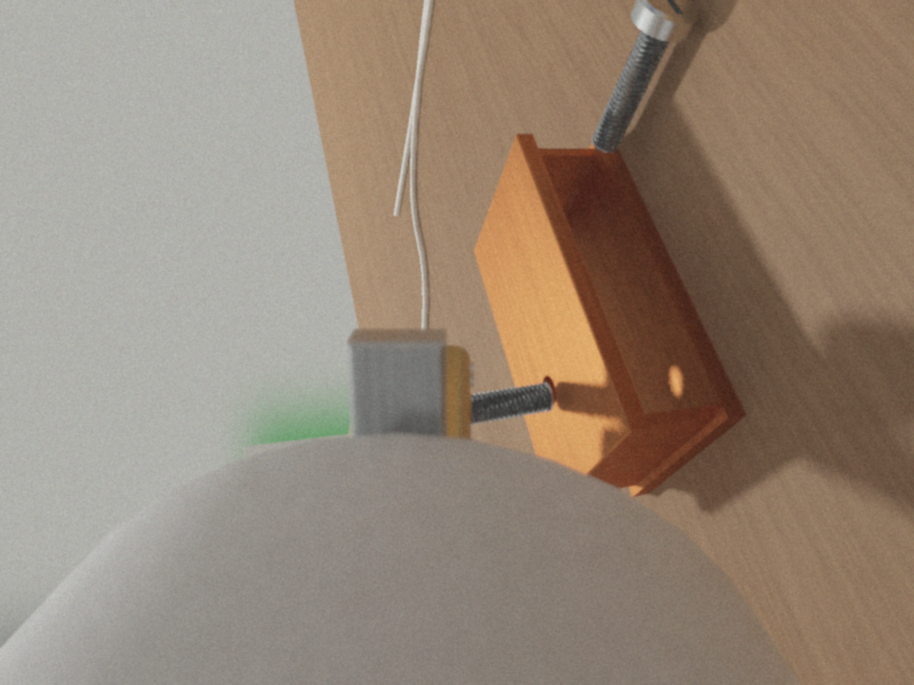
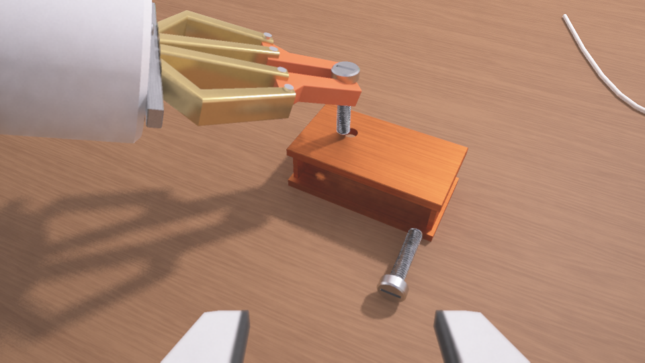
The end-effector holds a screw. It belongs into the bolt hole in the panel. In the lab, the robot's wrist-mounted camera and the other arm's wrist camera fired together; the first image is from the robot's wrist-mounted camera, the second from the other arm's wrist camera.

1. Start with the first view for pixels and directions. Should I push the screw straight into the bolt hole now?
No. Tilt the screw's tail end 2.6 deg up in the image, pivoting on its tip. Shift the screw 1.4 mm up in the image and 4.7 mm farther from the camera. Then push it straight in.
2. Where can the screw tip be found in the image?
(548, 396)
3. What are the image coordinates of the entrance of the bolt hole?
(548, 391)
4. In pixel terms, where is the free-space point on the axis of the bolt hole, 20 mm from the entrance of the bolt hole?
(479, 399)
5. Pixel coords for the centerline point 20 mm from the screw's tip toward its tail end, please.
(476, 408)
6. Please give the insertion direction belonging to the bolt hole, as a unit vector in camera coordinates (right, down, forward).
[0.95, -0.08, 0.30]
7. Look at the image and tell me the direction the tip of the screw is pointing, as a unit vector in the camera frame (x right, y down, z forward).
[0.95, -0.13, 0.29]
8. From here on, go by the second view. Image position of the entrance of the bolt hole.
(350, 132)
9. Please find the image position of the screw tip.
(343, 131)
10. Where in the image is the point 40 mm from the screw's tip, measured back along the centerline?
(345, 70)
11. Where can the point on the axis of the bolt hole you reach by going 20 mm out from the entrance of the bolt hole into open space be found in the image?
(352, 105)
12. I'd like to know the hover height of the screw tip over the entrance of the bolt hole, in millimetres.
2.6 mm
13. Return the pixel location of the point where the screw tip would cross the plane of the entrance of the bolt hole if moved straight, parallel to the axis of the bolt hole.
(342, 134)
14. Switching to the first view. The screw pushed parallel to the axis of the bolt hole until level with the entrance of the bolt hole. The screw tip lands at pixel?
(556, 395)
